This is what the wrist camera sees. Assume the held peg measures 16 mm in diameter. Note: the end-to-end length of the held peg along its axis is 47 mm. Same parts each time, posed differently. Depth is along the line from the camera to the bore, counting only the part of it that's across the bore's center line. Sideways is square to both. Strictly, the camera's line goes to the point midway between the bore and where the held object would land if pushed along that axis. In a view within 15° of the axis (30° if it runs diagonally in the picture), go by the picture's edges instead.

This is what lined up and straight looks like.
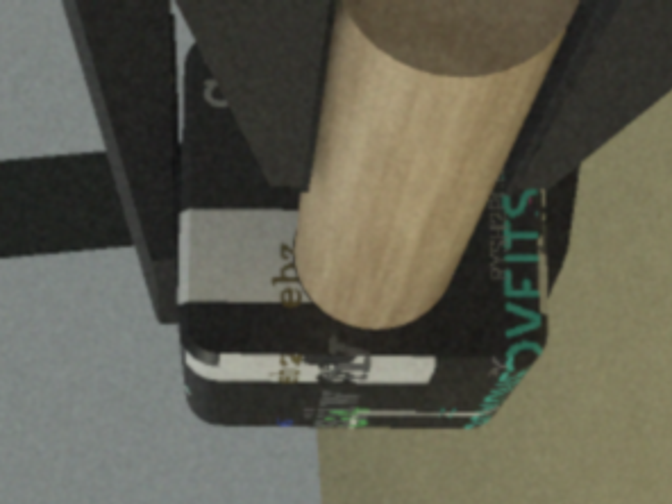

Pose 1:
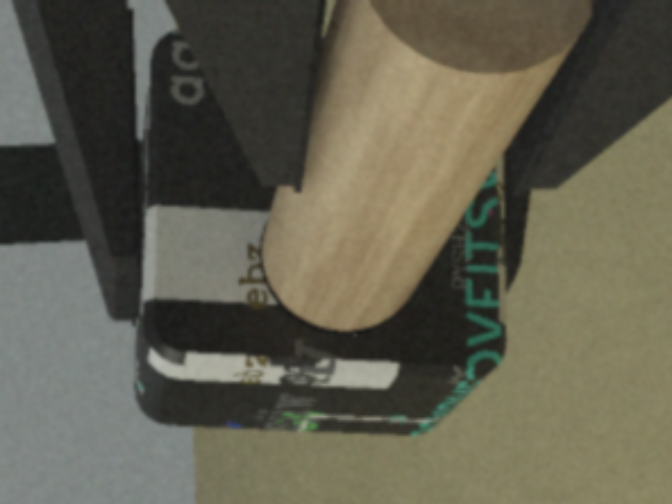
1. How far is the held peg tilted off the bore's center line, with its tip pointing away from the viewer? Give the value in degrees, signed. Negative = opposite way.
-0.1
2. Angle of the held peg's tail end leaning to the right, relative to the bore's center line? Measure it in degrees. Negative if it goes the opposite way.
-0.6
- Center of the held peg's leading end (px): (341, 253)
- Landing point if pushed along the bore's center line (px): (339, 257)

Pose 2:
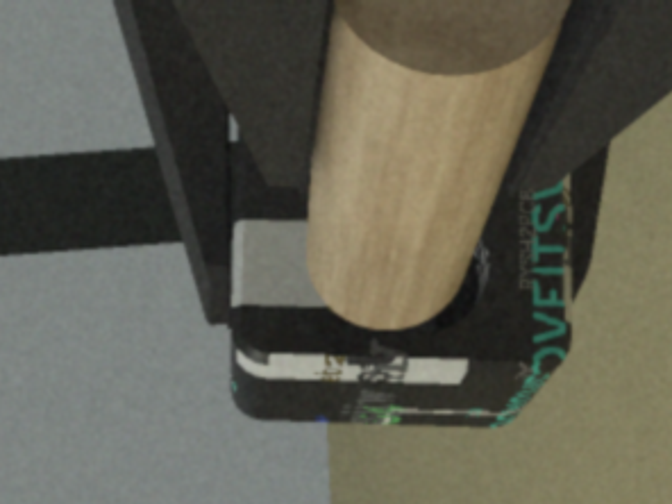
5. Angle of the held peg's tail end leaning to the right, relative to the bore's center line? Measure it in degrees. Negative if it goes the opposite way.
-2.0
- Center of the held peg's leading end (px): (386, 252)
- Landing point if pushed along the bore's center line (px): (373, 292)

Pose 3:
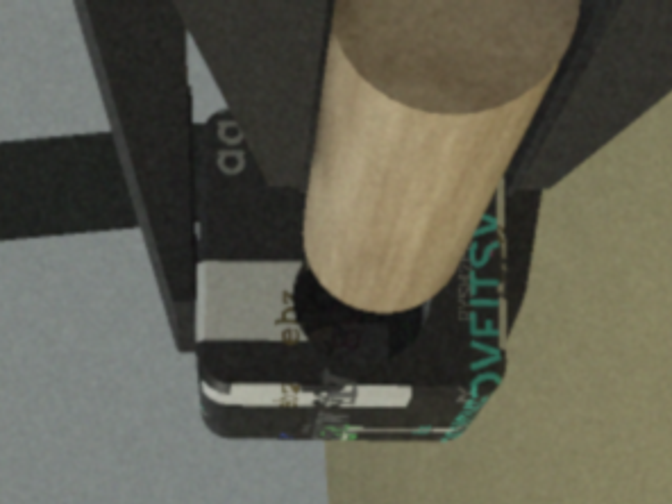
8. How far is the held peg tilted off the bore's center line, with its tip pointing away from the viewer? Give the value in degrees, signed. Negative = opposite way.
4.1
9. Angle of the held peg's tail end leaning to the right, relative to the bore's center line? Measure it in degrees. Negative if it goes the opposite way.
-0.1
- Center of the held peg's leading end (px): (383, 233)
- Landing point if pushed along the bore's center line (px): (360, 313)

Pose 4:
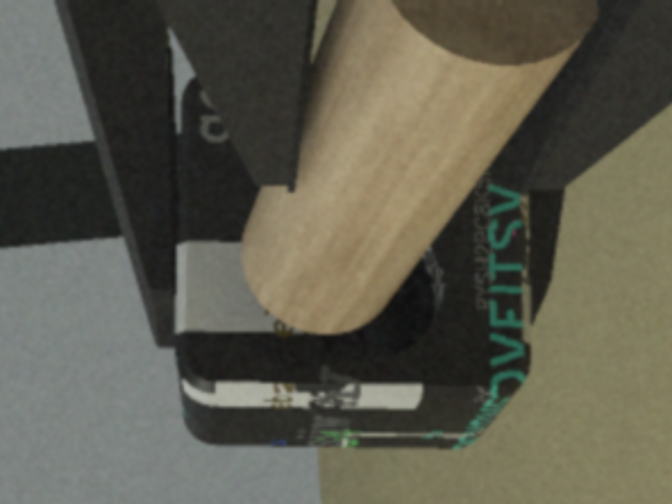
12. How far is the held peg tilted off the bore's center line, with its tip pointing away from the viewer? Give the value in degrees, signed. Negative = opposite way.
-4.6
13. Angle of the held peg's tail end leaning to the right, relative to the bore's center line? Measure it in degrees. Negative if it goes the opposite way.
8.3
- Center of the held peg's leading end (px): (320, 257)
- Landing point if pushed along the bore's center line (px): (316, 278)

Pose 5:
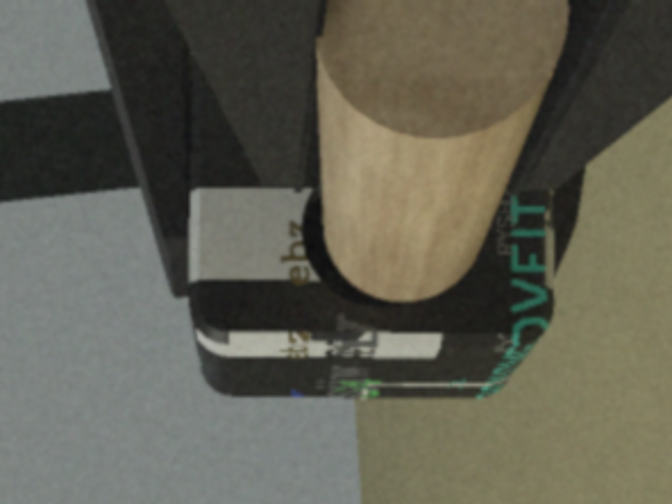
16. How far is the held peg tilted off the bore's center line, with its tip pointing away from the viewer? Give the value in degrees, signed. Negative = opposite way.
5.8
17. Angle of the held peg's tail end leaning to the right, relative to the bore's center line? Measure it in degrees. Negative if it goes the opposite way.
-1.9
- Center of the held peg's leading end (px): (404, 221)
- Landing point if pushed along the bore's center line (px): (402, 226)

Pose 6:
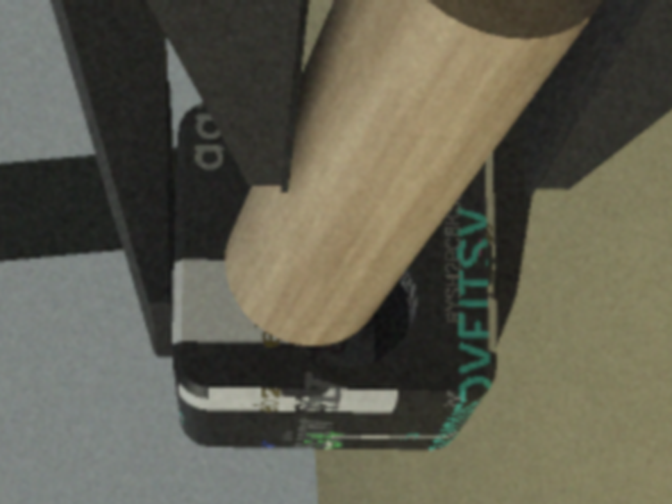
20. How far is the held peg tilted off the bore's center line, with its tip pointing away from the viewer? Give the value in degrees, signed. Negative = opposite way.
-8.2
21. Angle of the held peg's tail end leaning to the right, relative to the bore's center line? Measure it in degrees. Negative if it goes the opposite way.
10.6
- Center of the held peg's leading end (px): (304, 270)
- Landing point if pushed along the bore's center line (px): (294, 333)

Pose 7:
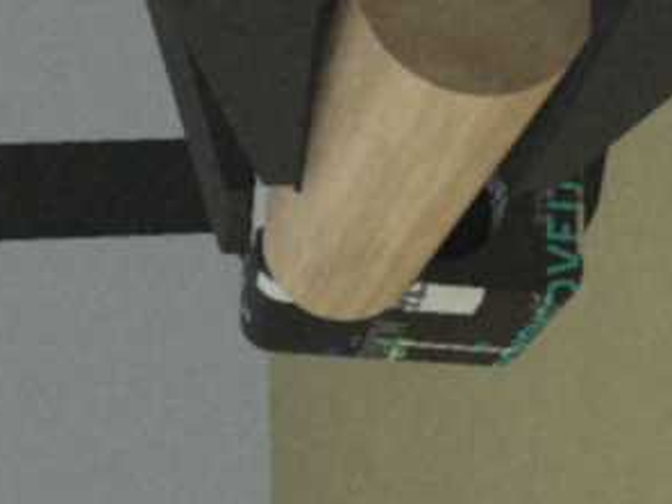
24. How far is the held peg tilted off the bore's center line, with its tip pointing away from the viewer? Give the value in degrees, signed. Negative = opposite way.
1.4
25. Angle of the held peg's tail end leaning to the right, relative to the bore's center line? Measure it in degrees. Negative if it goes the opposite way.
2.7
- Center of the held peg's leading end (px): (342, 242)
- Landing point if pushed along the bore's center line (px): (325, 287)
